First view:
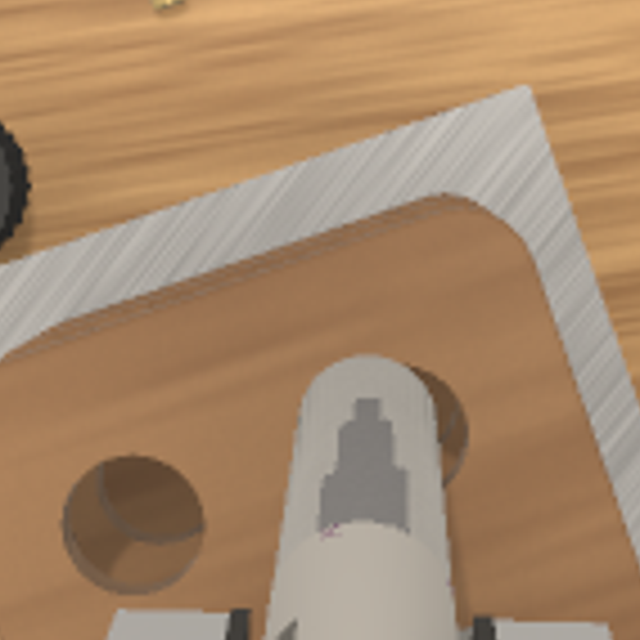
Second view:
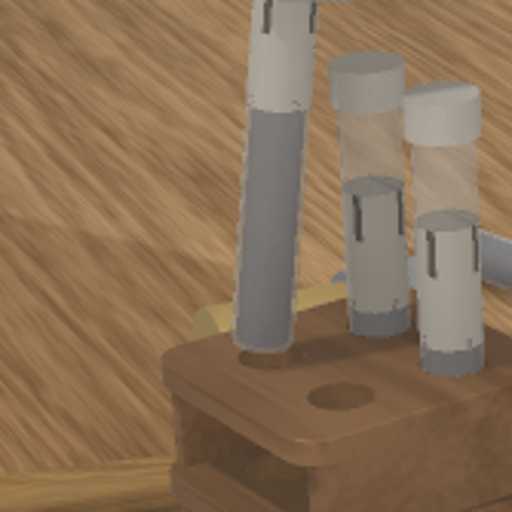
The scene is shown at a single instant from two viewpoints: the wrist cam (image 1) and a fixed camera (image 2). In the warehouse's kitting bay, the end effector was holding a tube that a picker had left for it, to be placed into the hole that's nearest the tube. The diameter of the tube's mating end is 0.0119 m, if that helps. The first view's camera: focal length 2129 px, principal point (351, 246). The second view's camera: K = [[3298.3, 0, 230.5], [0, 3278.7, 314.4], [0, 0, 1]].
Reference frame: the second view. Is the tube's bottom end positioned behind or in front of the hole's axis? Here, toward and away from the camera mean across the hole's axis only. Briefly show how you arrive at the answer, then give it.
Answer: Tip at (261, 343), hole at (270, 356)
Gap along the axis ≈ 4.0 mm
Pushed straight in, it lands at (263, 362)
Its miss has a component of 5.9 px toward the viewer
Scale that way ≈ 2.02 px/mm
Offset = 5.9 / 2.02 = 2.9 mm
So: In front

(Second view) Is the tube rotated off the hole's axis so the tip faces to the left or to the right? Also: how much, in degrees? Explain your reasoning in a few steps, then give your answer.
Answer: Tip at (261, 343)
50 mm back along its center line: (279, 90)
If it were straight, that would be at (245, 92)
The difference has a component of 34.6 px to the right
At about 5.47 px/mm, that's 34.6 / 5.47 = 6.3 mm
Its back end leans asin(6.3 / 50) = 7° that way, so its tip points to the left
So: 7° left

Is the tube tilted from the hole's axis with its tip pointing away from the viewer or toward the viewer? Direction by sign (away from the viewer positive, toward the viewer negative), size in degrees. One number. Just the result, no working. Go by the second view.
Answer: -1

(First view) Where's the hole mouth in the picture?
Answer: (396, 435)

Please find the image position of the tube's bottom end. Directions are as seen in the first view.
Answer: (367, 419)

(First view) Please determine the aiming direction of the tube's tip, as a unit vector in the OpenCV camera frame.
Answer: [0.01, -0.18, 0.98]

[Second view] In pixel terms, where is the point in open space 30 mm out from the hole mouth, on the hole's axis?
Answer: (261, 208)

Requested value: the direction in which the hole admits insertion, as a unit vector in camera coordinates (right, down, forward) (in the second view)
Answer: [0.07, 0.93, 0.37]

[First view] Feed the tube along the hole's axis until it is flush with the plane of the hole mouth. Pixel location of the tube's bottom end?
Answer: (367, 412)

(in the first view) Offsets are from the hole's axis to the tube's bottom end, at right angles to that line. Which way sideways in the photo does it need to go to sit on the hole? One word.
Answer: right
